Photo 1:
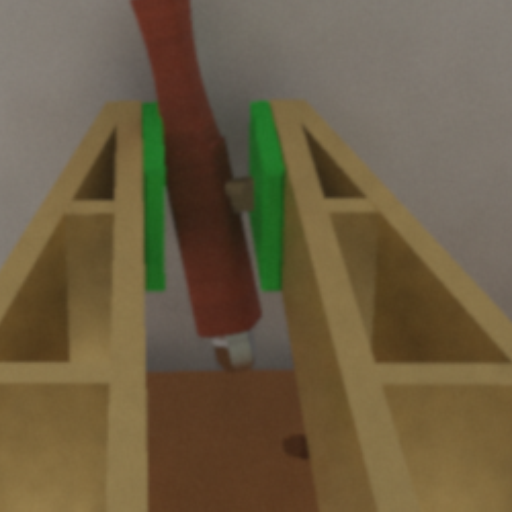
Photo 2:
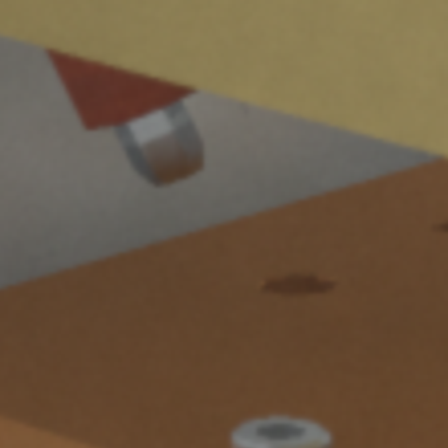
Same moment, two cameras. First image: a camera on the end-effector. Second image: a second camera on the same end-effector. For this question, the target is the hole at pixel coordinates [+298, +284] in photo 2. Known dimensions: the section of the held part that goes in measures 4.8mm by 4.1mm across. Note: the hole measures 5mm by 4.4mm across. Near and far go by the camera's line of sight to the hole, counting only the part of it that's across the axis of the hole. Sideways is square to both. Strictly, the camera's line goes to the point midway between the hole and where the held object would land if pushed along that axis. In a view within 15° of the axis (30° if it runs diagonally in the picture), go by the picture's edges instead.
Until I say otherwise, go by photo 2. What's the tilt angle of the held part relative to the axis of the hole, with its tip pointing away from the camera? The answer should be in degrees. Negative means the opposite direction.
-5
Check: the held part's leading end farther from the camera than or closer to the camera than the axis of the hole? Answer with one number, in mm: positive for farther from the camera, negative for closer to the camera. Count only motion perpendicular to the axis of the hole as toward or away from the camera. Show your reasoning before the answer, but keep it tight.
Photo 2: tip at (179, 177), hole at (298, 284)
Photo 1: tip at (239, 368), hole at (302, 445)
Let g be the gap along the axis, d the offset away from photo 2's camera, and s the offset to the right in photo 2
s ≈ -6.5 mm
In photo 2 it looks 7.3 mm out along the axis: 0.96 g + 0.28 d + 0.01 s = 7.3
In photo 1 it looks -7.1 mm across the axis (right is positive): 0.63 d + 0.78 s = -7.1
Solving: g = 8.6 mm, d = -3.2 mm
=> -3.2
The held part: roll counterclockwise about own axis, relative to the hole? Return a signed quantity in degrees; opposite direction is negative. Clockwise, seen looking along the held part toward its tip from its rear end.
-16
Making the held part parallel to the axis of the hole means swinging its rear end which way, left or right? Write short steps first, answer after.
Tip at (179, 177)
10 mm back along its center line: (110, 42)
If it were straight, that would be at (162, 31)
The difference has a component of 53.6 px left
At about 15.98 px/mm, that's 53.6 / 15.98 = 3.4 mm
Its rear end leans asin(3.4 / 10) = 20° that way, so its tip points right
=> Right
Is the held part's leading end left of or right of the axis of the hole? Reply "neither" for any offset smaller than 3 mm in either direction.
Left
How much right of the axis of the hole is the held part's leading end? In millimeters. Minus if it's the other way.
-6.5
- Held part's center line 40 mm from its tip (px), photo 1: (165, 21)
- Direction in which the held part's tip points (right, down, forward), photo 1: [0.21, 0.98, 0.03]
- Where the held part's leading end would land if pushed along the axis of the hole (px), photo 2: (194, 301)
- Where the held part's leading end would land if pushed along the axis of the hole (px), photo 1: (240, 432)
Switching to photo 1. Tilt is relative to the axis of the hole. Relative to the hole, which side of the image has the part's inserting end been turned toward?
Right
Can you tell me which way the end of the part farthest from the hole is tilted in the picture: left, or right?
Left
